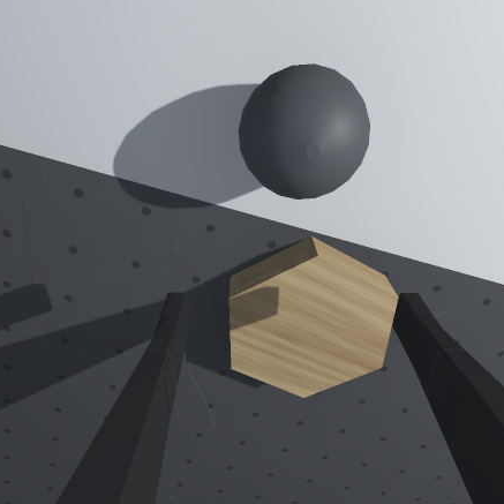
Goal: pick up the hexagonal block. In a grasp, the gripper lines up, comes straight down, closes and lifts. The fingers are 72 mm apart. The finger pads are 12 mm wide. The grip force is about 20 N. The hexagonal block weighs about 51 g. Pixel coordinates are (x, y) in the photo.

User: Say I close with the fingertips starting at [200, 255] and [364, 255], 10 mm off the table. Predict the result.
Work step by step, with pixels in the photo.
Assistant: Way in: clear.
The fingers overlap it by 7 mm from their tips.
They meet a corner or a slope.
That's too steep for friction to hold.
Answer: It slips out as the fingers close.
